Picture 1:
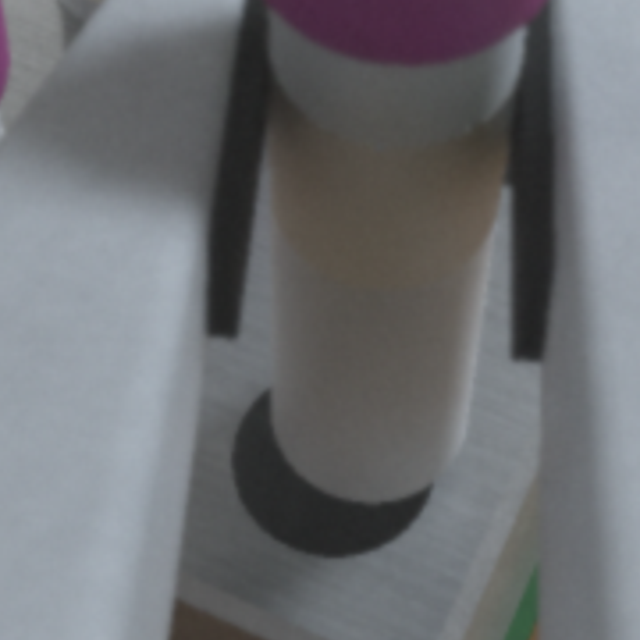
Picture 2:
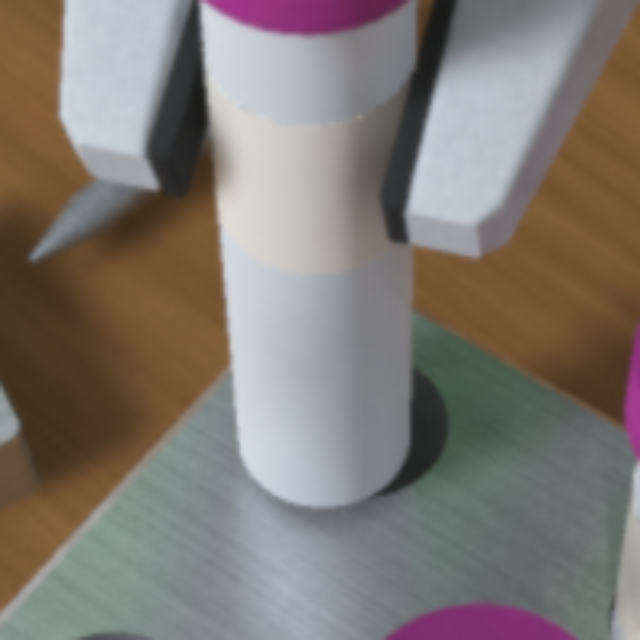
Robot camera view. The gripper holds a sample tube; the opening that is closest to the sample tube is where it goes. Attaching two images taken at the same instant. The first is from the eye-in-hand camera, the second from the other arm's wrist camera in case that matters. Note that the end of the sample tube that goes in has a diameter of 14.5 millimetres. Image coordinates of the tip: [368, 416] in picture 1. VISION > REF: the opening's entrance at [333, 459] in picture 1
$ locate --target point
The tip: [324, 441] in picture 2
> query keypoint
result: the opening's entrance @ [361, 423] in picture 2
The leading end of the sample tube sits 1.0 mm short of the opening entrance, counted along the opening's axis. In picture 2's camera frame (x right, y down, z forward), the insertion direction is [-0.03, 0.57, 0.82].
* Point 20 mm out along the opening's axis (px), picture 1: [339, 333]
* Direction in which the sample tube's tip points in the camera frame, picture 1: [-0.01, 0.61, 0.80]
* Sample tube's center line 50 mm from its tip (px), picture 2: [310, 38]
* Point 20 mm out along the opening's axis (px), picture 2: [359, 283]
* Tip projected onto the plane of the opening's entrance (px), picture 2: [325, 448]
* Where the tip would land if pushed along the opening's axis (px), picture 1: [368, 422]
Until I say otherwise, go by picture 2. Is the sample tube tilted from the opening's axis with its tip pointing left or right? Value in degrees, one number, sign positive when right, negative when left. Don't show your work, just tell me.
0
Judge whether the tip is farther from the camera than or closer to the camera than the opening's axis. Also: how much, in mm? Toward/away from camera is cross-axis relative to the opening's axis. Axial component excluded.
Closer, 2.4 mm
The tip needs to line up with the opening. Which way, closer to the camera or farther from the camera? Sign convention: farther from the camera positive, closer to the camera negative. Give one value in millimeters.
+2.4
